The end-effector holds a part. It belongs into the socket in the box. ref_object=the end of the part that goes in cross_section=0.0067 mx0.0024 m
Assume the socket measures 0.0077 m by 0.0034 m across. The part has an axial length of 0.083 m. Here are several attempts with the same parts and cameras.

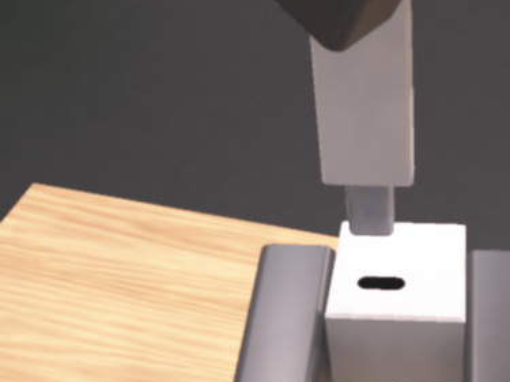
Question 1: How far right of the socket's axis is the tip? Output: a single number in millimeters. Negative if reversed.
-1.1
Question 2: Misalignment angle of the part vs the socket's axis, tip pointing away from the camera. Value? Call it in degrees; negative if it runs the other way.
-2
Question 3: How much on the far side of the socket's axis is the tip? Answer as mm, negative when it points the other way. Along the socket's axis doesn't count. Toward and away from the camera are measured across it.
+1.0
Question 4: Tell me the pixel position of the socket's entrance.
(381, 283)

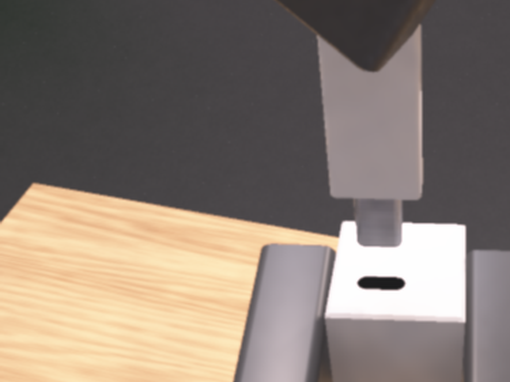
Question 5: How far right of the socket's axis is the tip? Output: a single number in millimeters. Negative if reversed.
0.0
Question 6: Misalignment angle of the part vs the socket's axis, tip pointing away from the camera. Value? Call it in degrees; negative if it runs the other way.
0
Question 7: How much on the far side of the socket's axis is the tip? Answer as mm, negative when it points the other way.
-0.3
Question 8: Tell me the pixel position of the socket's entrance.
(381, 283)

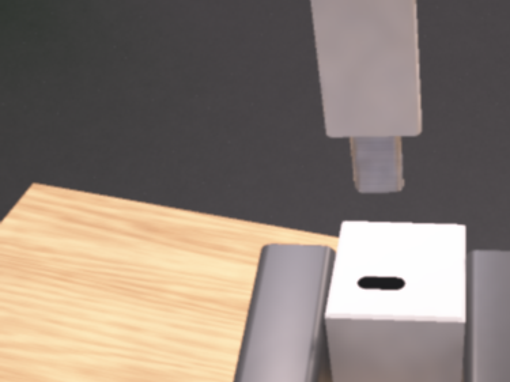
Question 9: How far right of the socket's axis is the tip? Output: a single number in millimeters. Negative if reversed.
+0.3
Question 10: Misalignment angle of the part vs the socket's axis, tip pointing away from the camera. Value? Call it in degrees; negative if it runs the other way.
0
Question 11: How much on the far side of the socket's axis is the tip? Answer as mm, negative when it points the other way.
+2.0
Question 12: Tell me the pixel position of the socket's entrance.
(381, 283)

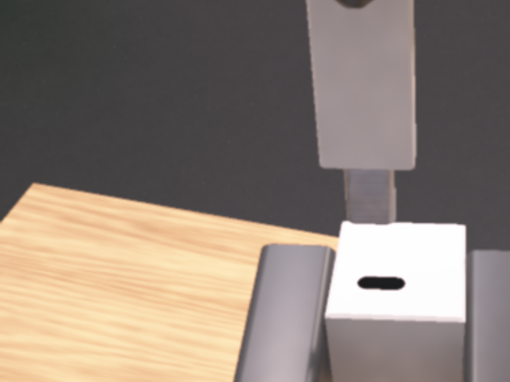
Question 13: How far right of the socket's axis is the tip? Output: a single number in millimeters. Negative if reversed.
-1.0
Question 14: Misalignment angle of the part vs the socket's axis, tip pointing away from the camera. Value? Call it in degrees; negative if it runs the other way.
-3
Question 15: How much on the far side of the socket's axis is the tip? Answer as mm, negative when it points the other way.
-1.7
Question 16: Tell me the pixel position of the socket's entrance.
(381, 283)

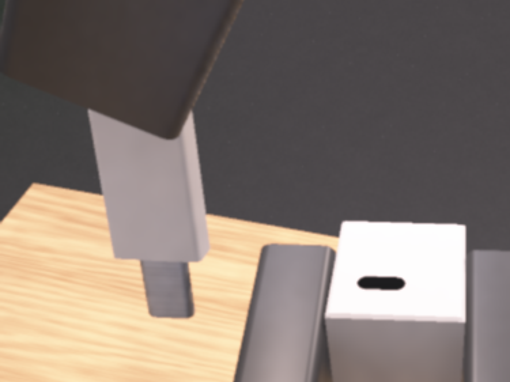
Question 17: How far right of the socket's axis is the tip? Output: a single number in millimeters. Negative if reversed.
-31.1
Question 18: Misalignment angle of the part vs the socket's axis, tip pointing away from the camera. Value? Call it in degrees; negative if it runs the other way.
-15
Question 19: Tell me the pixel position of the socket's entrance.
(381, 283)

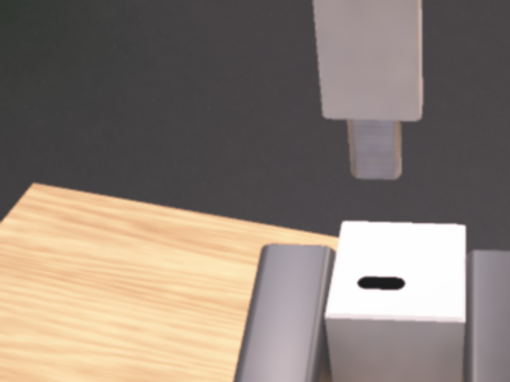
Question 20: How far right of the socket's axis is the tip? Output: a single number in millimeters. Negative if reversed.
0.0
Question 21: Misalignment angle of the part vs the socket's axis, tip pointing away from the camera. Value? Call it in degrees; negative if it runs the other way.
0
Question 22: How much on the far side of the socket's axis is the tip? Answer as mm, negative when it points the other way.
0.0
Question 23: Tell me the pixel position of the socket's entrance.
(381, 283)
